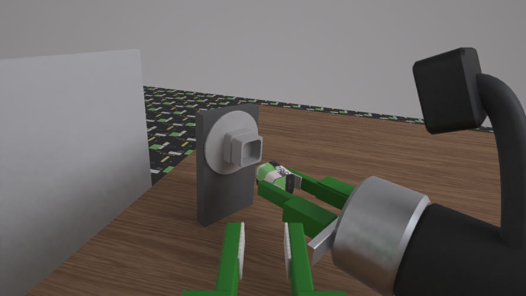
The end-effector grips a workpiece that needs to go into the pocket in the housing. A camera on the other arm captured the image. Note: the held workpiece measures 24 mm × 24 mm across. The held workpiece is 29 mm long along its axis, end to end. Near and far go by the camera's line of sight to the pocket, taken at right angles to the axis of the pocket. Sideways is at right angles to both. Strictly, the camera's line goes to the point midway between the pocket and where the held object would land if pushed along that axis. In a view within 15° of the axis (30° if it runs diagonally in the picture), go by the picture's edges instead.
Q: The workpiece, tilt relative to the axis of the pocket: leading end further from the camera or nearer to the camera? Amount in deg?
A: 9 degrees further

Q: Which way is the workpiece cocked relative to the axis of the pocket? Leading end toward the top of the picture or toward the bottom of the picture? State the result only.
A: up

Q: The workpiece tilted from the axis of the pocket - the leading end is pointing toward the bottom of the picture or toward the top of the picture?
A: up

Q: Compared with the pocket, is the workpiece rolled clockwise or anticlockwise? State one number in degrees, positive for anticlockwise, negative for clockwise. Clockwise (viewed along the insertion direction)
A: 5

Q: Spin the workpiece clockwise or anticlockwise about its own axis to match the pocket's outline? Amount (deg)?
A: 5 degrees clockwise

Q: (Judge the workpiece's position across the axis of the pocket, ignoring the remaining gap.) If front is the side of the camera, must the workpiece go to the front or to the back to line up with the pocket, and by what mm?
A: To the front, 7 mm.

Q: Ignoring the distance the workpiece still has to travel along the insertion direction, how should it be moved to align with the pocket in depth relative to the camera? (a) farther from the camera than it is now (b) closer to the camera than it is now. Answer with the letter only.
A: b

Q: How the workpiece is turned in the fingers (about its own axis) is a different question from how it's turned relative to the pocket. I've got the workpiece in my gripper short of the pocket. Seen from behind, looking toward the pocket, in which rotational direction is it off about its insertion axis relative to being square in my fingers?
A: Counter-clockwise

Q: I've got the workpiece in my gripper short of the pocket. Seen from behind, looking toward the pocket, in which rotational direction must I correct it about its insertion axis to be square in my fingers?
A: Clockwise
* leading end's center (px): [266, 173]
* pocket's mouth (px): [252, 152]
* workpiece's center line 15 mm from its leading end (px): [275, 180]
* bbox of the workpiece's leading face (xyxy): [256, 159, 276, 187]
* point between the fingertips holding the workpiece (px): [273, 180]
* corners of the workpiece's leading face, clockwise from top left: [256, 166], [276, 159], [276, 179], [256, 187]
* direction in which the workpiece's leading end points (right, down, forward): [-0.54, -0.36, 0.76]
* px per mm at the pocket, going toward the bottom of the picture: 1.0
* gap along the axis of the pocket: 24 mm
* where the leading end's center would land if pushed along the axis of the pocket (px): [250, 164]
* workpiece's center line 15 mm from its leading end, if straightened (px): [277, 179]
